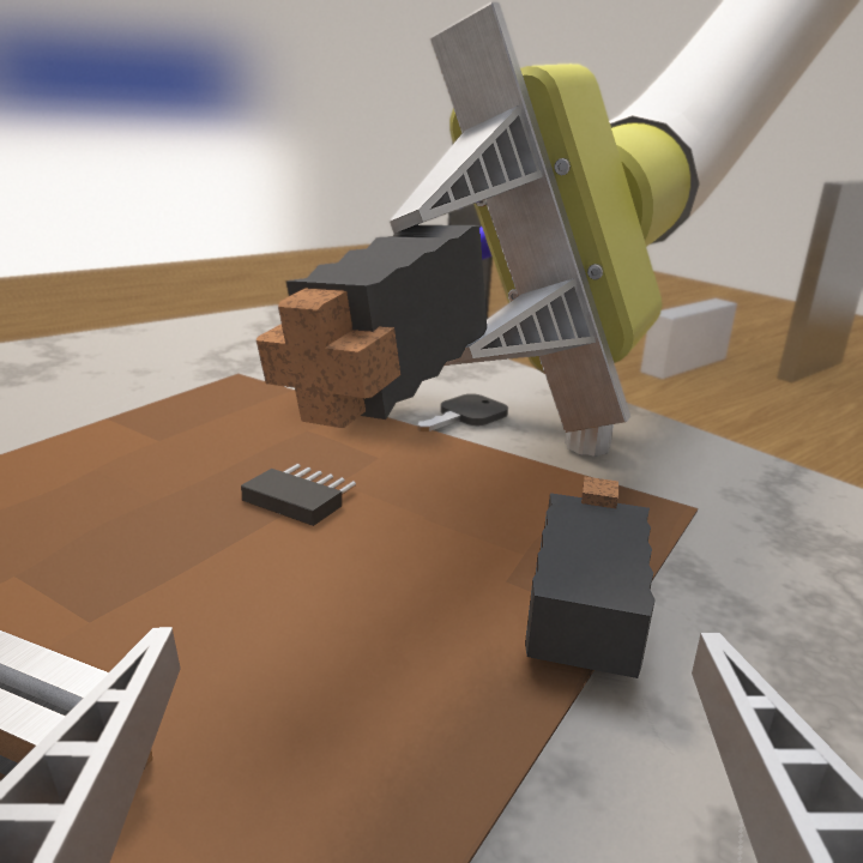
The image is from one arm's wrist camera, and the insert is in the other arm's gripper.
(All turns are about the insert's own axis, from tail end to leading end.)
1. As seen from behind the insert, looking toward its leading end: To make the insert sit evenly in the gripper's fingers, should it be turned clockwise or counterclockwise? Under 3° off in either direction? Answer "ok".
Clockwise
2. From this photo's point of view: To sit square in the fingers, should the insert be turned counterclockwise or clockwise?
Counterclockwise
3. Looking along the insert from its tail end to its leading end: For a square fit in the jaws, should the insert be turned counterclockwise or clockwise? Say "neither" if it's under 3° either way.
Clockwise
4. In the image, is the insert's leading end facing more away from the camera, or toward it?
Toward
